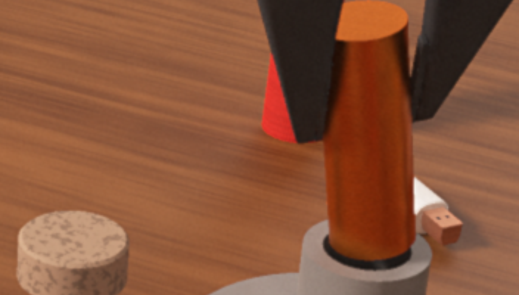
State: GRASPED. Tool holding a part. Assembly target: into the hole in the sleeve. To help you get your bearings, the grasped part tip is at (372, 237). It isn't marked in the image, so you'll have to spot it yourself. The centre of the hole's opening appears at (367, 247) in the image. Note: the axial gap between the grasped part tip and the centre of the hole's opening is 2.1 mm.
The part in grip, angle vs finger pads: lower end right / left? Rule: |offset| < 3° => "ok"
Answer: ok
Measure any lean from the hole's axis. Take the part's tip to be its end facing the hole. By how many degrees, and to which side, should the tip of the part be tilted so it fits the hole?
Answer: 9° to the left
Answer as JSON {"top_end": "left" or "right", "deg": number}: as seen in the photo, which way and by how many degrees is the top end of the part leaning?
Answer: {"top_end": "left", "deg": 9}
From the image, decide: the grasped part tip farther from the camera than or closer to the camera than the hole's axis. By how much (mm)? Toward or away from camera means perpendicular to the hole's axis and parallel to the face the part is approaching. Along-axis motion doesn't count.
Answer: farther, 3.0 mm
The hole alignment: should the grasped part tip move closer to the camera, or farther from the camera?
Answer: closer
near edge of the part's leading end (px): (369, 260)
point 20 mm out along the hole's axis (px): (375, 188)
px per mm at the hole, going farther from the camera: 1.7
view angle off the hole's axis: 60°
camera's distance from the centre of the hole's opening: 62.9 cm
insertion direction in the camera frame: [-0.03, 0.86, 0.51]
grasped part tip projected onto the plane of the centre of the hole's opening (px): (371, 243)
